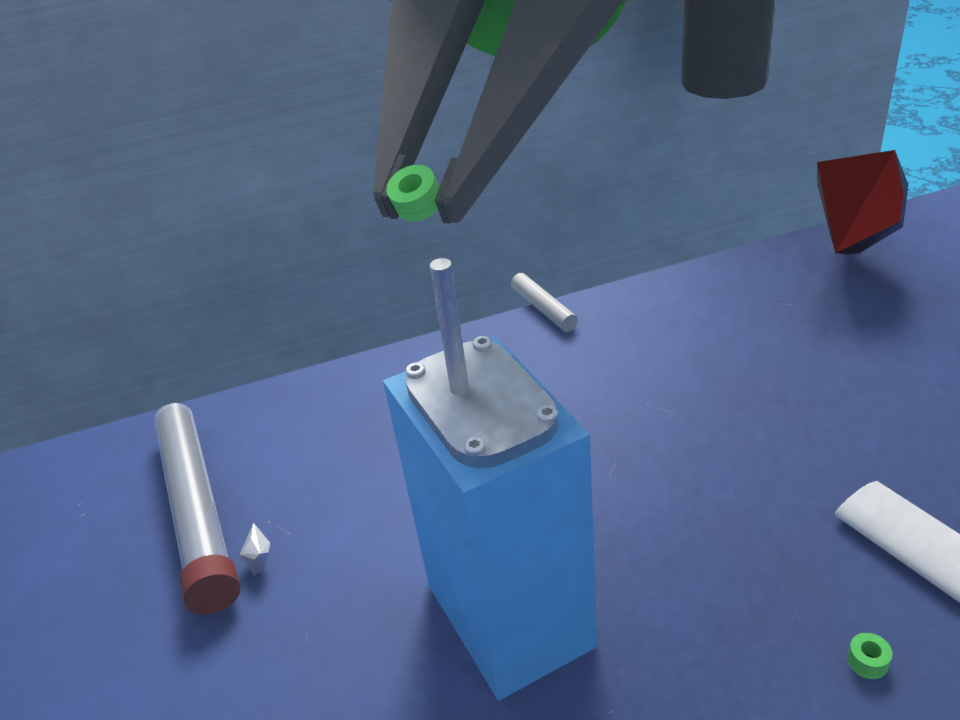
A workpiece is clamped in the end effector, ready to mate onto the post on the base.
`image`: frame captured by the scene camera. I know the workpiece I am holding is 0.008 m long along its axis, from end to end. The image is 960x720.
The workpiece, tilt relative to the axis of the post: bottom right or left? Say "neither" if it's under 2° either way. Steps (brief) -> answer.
Bottom at x=420, y=203
10 mm back along its center line: x=407, y=178
If it were straight, that would be at x=414, y=171
The difference has a component of 8.2 px left
At about 3.59 px/mm, that's 8.2 / 3.59 = 2.3 mm
Its back end leans asin(2.3 / 10) = 13° that way, so its bottom points right
Final answer: Right
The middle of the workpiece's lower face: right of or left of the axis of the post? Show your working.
Bottom at x=420, y=203, post at x=440, y=264
Gap along the axis ≈ 16.5 mm
Pushed straight on, it lands at x=428, y=251
Its miss has a component of 10.3 px left
Scale that way ≈ 3.39 px/mm
Offset = 10.3 / 3.39 = 3.0 mm
Final answer: Left
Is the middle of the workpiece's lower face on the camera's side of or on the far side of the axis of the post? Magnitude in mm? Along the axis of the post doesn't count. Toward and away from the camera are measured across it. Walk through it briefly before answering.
Bottom at x=420, y=203, post at x=440, y=264
Gap along the axis ≈ 16.5 mm
Pushed straight on, it lands at x=428, y=251
Its miss has a component of 13.9 px away from the camera
Scale that way ≈ 1.79 px/mm
Offset = 13.9 / 1.79 = 7.8 mm
Final answer: Far side, 7.8 mm
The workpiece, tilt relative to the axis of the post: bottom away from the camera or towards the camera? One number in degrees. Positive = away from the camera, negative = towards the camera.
16
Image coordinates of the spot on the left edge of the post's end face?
x=429, y=265
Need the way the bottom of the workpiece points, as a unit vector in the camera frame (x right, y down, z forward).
[0.29, 0.53, 0.80]
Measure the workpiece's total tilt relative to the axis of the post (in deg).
20°
